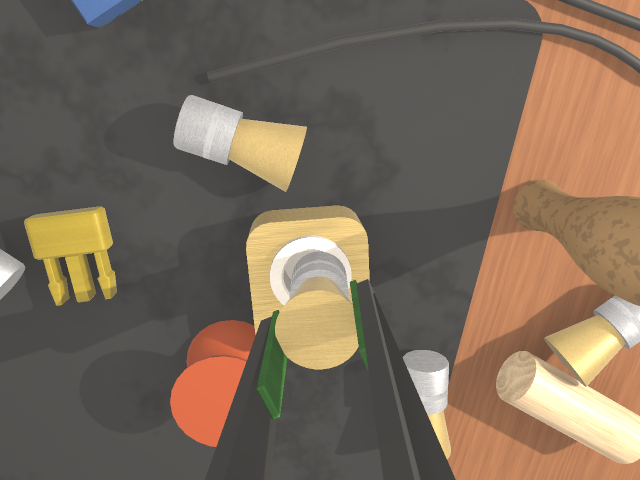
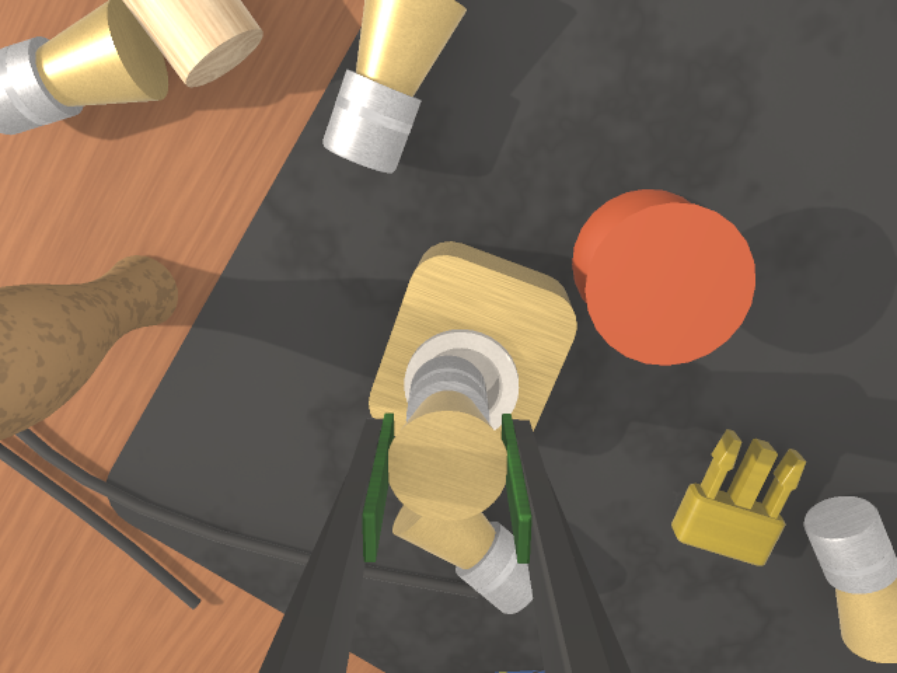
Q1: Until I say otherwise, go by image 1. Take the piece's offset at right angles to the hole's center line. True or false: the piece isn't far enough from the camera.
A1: True
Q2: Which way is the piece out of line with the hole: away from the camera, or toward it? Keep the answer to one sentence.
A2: It is out of line toward the camera.
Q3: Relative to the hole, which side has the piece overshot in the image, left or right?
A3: Right
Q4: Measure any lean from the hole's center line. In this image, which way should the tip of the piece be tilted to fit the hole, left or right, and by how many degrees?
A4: Left, 3 degrees
